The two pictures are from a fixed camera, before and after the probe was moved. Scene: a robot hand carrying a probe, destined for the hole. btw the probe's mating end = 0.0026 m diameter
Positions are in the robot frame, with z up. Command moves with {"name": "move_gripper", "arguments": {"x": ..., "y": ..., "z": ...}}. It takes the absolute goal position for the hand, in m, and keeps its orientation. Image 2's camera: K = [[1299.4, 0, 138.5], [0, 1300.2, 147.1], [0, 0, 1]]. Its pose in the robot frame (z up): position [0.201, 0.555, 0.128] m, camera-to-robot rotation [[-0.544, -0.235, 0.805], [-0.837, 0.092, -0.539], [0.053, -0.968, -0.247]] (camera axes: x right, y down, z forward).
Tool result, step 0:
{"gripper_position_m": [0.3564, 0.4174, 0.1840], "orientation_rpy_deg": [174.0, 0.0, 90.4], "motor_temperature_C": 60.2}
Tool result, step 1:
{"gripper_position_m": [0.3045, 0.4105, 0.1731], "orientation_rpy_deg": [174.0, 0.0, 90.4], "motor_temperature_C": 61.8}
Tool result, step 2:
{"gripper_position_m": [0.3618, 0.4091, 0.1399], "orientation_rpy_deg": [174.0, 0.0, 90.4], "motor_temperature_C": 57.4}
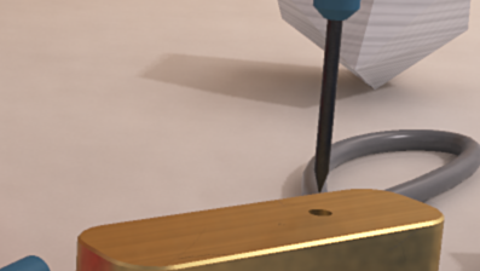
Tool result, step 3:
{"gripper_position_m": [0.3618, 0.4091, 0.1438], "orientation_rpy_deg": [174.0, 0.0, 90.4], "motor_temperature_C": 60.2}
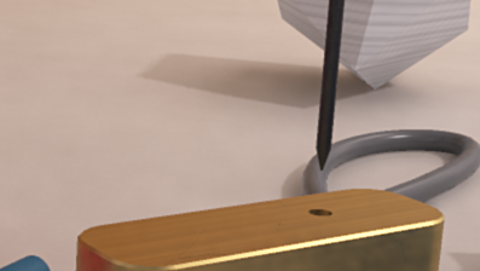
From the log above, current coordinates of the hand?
[0.3618, 0.4091, 0.1438]
